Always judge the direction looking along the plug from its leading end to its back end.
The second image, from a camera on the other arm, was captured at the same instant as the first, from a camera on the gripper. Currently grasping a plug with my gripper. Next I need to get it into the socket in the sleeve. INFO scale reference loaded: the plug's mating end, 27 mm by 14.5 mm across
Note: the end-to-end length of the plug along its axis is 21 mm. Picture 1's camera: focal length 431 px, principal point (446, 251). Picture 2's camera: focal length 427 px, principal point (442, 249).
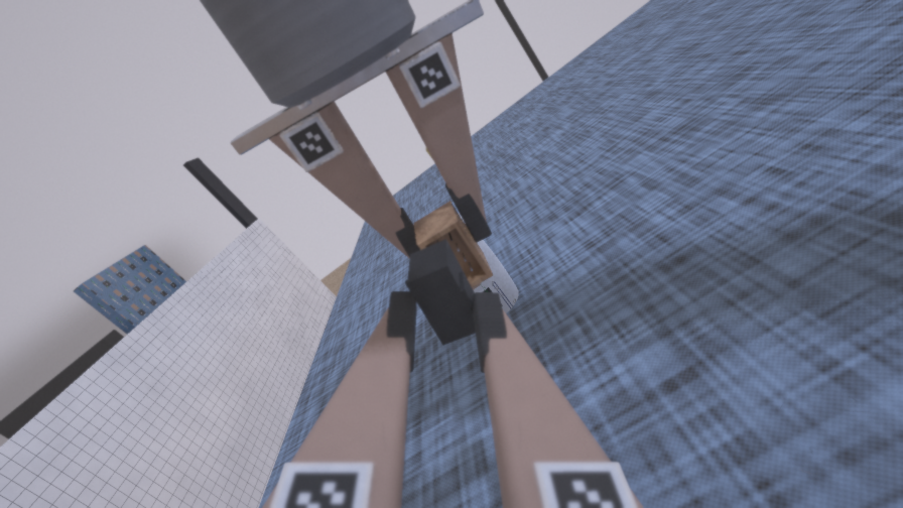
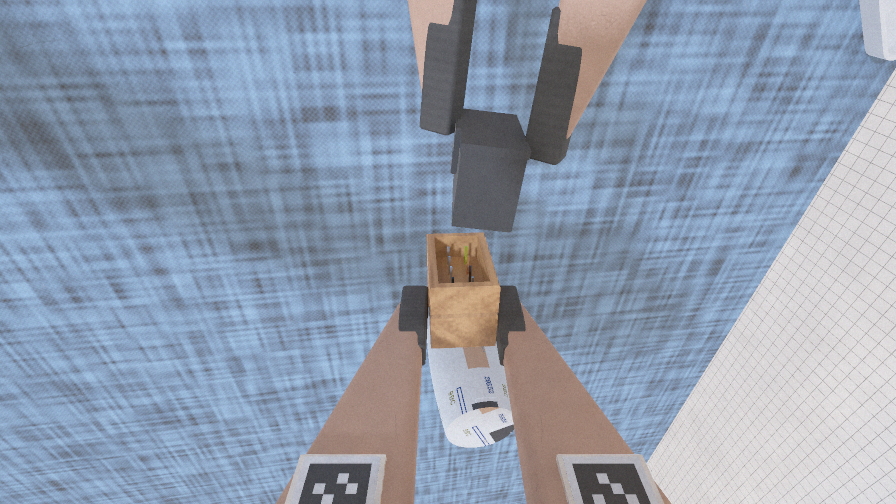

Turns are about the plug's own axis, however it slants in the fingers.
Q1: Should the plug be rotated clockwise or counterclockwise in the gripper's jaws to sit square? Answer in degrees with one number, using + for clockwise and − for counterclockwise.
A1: -27

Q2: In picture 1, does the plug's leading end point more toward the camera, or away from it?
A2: away
